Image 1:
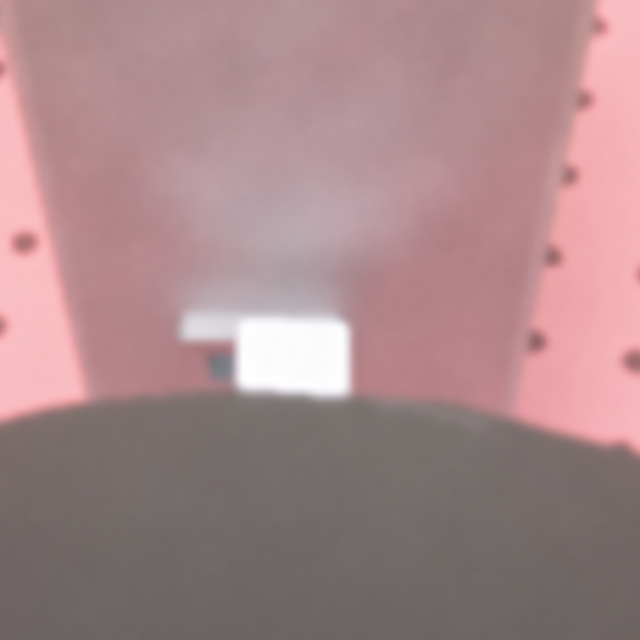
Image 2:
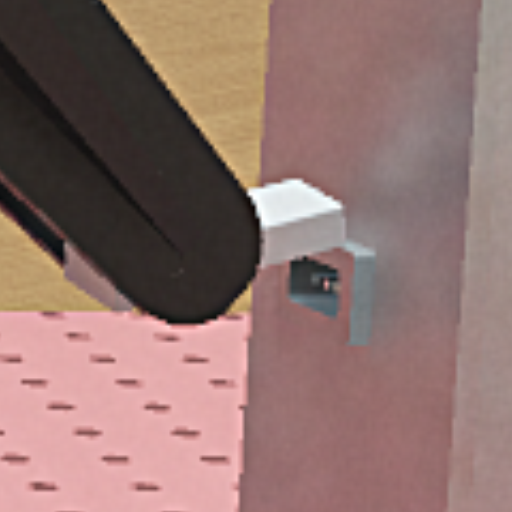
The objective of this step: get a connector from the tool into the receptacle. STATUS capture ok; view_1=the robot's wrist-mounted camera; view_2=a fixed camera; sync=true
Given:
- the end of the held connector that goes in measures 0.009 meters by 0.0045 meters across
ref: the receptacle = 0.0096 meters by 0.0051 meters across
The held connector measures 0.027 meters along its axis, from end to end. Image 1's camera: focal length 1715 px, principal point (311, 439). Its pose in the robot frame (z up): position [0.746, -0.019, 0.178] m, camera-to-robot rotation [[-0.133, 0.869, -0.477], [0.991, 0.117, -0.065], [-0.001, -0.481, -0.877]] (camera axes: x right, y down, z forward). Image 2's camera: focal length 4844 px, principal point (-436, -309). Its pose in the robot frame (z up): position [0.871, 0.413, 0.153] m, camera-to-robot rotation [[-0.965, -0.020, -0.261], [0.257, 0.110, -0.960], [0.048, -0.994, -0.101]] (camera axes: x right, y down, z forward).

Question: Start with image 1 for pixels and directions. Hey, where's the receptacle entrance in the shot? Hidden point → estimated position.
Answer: (261, 367)

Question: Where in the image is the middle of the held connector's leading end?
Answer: (291, 330)

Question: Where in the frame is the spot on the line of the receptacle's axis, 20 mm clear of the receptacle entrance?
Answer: (259, 572)

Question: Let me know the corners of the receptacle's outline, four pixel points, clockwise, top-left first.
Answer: (206, 352), (315, 352), (315, 381), (209, 382)

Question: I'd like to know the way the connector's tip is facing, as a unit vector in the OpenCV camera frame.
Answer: [0.00, -0.95, 0.30]

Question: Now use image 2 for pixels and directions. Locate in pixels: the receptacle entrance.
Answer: (313, 284)

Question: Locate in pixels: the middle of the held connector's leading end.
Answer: (322, 211)

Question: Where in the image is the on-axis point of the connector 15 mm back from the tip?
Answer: (193, 245)

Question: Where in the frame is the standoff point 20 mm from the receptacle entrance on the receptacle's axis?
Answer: (142, 293)

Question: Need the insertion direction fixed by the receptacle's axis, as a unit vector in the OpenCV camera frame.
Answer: [0.92, 0.00, 0.39]

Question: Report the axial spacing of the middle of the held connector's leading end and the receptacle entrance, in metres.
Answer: 0.0013

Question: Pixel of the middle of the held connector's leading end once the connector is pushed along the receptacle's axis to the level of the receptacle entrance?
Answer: (333, 211)

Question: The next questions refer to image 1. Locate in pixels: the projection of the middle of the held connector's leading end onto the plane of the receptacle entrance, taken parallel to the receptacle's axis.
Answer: (291, 317)

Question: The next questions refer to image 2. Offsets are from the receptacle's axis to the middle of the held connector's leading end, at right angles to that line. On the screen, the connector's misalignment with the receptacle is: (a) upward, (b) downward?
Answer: (a) upward

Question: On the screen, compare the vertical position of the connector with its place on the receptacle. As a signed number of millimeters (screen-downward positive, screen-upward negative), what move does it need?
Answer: +7.3 mm

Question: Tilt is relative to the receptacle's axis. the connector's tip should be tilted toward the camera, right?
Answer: no

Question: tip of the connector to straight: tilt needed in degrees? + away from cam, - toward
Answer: +3°

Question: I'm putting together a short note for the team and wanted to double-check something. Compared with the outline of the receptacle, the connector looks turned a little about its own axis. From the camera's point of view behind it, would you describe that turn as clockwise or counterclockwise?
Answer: Clockwise

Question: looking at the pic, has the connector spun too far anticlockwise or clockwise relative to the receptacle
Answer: clockwise

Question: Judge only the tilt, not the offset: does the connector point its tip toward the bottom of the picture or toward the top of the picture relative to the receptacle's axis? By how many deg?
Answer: 11° up

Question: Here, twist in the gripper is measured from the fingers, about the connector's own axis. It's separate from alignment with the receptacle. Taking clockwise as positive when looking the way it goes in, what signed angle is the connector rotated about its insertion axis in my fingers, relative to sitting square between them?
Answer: 7°

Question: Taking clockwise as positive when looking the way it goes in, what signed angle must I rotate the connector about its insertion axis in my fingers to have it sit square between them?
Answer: -7°

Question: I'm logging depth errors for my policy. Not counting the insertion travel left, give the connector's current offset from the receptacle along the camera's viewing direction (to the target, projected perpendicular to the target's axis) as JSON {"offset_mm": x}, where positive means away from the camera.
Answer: {"offset_mm": -4.6}
